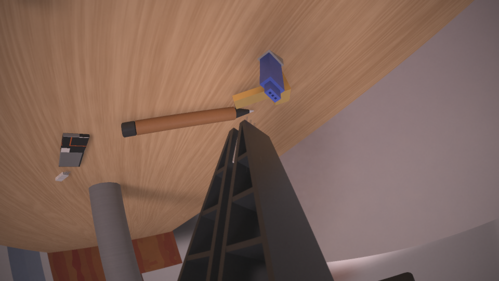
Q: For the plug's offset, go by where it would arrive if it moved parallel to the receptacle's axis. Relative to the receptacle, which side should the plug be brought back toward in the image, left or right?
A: Right
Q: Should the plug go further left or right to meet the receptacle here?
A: right
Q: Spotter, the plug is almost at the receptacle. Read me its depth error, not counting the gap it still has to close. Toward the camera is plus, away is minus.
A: +5.6 mm
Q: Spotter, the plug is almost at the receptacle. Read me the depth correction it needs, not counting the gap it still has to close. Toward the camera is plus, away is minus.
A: -5.6 mm
